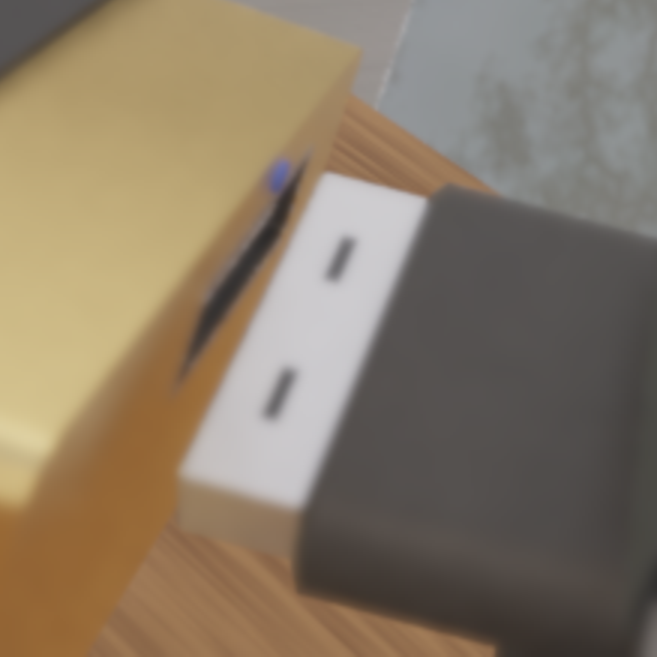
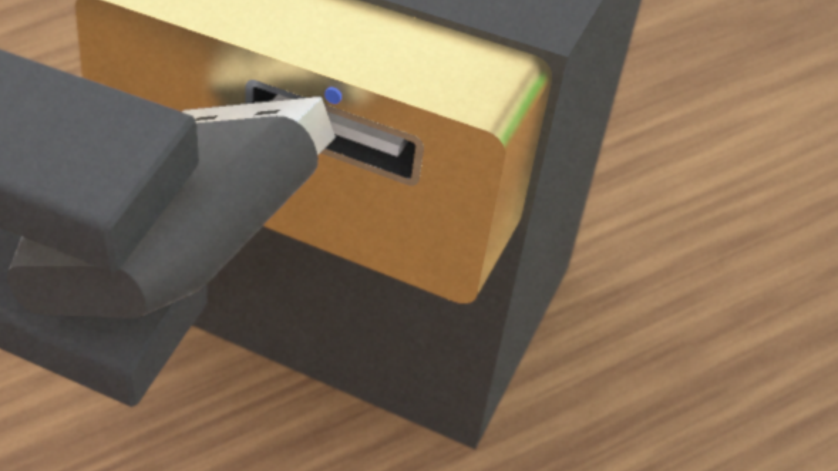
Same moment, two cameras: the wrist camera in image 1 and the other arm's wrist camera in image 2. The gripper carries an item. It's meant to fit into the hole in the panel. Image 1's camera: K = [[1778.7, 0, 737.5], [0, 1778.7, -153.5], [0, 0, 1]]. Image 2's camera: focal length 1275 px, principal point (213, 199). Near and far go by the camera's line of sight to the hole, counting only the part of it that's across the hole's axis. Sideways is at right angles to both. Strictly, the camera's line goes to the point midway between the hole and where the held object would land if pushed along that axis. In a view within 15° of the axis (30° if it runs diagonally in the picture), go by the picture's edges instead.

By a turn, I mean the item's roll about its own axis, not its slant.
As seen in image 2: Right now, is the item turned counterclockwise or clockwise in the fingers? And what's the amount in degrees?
counterclockwise, 27.6°

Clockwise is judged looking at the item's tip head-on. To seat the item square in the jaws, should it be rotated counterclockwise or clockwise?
counterclockwise

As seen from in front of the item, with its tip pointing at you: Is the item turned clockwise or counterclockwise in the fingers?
clockwise

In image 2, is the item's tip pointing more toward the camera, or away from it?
away
